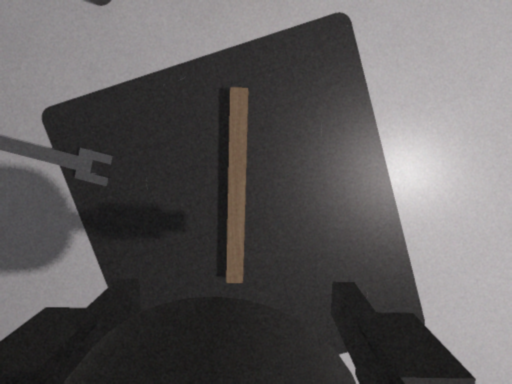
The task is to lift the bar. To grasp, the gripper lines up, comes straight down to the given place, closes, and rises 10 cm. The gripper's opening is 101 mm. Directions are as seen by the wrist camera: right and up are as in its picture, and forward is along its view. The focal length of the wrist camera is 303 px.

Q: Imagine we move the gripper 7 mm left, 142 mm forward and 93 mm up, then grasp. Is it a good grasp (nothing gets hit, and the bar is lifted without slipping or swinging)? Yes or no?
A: Yes
